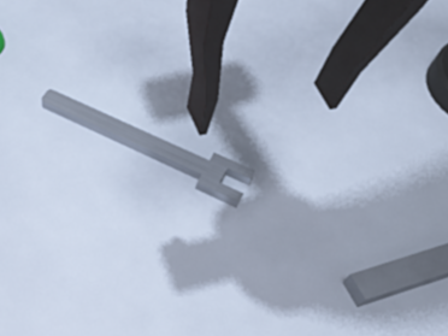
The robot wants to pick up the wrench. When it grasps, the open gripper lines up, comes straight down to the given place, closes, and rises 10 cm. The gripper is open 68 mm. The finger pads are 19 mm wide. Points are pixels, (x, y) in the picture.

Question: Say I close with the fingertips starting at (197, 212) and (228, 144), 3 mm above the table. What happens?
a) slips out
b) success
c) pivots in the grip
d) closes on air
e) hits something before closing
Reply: b
